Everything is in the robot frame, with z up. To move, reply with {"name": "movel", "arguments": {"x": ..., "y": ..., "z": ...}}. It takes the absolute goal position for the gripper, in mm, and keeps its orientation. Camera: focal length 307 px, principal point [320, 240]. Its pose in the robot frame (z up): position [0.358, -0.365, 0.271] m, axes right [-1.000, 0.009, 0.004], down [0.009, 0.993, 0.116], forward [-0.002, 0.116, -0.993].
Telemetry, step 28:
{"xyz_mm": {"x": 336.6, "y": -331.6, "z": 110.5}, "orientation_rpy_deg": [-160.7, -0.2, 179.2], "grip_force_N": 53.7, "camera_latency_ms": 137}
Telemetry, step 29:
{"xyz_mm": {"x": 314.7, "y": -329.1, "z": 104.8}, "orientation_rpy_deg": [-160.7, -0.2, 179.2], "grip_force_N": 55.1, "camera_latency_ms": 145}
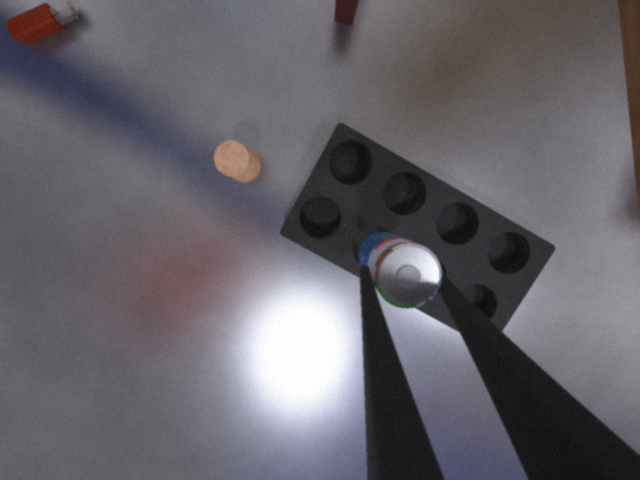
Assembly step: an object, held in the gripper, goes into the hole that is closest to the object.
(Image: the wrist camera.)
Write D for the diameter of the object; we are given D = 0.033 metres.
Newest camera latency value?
145 ms
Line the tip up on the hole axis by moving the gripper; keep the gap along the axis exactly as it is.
{"name": "movel", "arguments": {"x": 313.7, "y": -329.1, "z": 104.8}}
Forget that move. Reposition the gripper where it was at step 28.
{"name": "movel", "arguments": {"x": 336.6, "y": -331.6, "z": 110.5}}
